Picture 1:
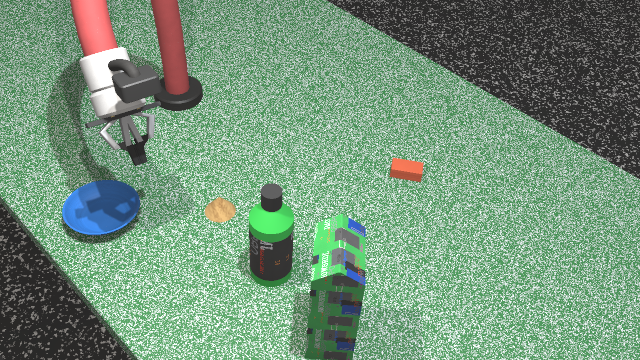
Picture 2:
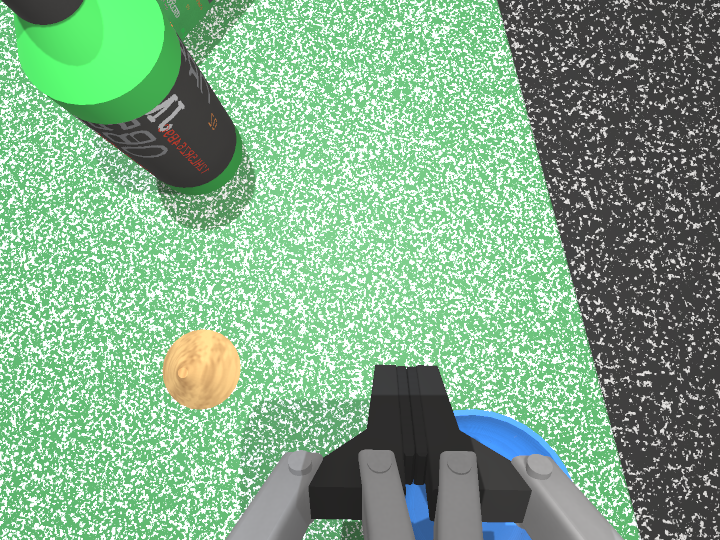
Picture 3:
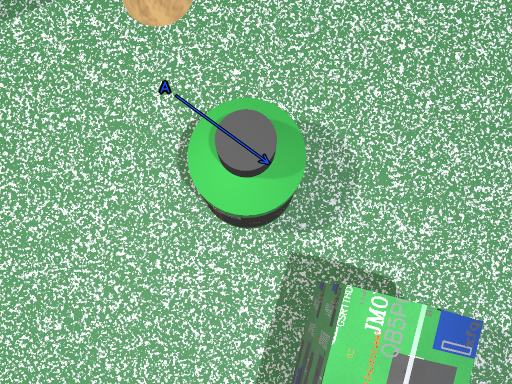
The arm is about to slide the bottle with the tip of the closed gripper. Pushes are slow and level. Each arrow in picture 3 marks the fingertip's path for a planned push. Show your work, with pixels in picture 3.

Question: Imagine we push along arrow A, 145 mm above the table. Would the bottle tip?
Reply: Center of mass: [247, 168]
Path: [176, 95] to [268, 163]
The push is 145 mm up, and the edge of the base is 30 mm past the center of mass.
Tipping takes table friction over about 0.2, and most tables have more.
Answer: Yes
